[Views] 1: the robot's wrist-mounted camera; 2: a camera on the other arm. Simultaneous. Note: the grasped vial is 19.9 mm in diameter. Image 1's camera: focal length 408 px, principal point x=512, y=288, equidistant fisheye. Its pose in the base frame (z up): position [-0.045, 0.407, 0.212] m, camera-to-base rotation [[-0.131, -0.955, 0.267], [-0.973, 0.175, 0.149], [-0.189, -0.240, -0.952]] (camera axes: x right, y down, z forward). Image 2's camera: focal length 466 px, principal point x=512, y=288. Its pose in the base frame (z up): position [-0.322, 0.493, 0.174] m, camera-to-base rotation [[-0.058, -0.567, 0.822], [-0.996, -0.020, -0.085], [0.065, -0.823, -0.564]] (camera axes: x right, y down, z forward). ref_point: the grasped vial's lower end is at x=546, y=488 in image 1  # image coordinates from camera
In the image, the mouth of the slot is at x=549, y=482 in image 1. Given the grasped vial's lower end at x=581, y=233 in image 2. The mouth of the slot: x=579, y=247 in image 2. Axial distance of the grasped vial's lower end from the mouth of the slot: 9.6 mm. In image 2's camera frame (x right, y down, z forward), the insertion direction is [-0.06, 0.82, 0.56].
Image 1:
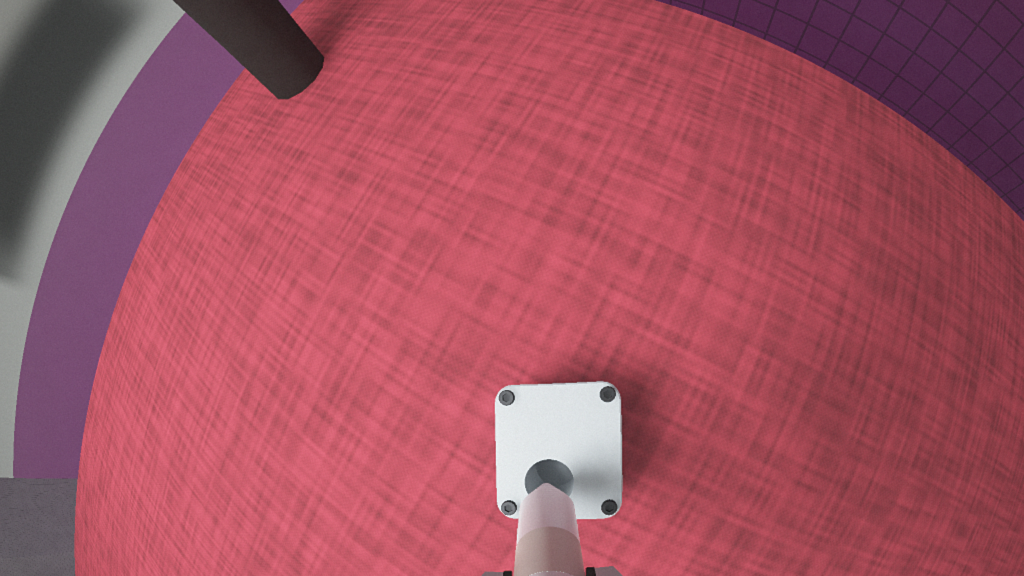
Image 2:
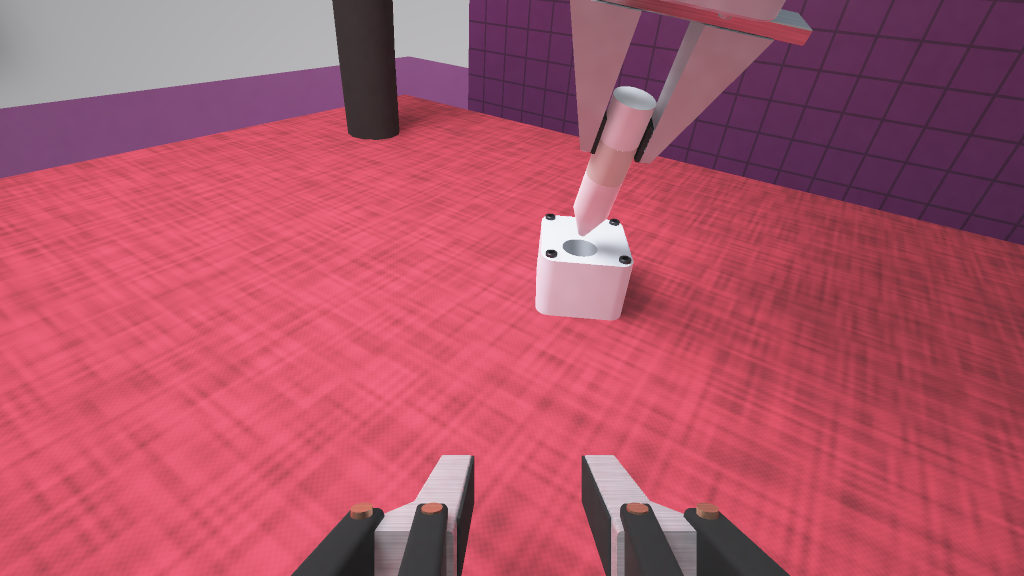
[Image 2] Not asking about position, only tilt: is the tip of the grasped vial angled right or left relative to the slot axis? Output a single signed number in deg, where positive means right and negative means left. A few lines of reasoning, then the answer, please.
Tip at x=581, y=233
50 mm back along its center line: x=609, y=162
If it were straight, that would be at x=596, y=148
The difference has a component of 15.4 px right
At about 1.97 px/mm, that's 15.4 / 1.97 = 7.8 mm
Its tail end leans asin(7.8 / 50) = 9° that way, so its tip points left
Final answer: -9
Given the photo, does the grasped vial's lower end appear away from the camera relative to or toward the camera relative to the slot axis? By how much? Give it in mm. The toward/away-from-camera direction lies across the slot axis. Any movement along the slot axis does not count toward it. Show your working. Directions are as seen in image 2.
Image 2: tip at x=581, y=233, slot at x=579, y=247
Image 1: tip at x=546, y=488, slot at x=549, y=482
Let g be the gap along the axis, d the offset away from image 2's camera, and s the offset to the right in image 2
s ≈ -0.2 mm
In image 2 it looks 8.4 mm out along the axis: 0.88 g + 0.48 d = 8.4
In image 1 it looks 2.5 mm out along the axis: 0.25 g - 0.93 d - 0.27 s = 2.5
Solving: g = 9.6 mm, d = -0.1 mm
Final answer: Toward, 0.1 mm
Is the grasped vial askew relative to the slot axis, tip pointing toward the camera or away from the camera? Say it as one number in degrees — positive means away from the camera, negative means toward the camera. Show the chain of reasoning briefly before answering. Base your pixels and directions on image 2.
If it were straight, the grasped vial would be seen about 63° from end-on
It's seen about 49° from end-on
Its tail end leans 63 - 49 = 14° toward the camera, so its tip points away from the camera
Final answer: 14
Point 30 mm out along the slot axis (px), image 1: x=540, y=501
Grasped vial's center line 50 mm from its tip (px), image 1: x=548, y=567
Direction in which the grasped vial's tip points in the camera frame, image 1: [0.06, -0.02, 1.00]
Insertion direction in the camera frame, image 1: [0.19, 0.24, 0.95]
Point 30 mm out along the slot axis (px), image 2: x=587, y=201
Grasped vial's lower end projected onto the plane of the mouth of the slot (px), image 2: x=579, y=247
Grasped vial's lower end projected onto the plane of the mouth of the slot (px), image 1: x=548, y=482
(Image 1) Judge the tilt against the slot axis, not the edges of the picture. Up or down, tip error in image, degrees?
Up 15°
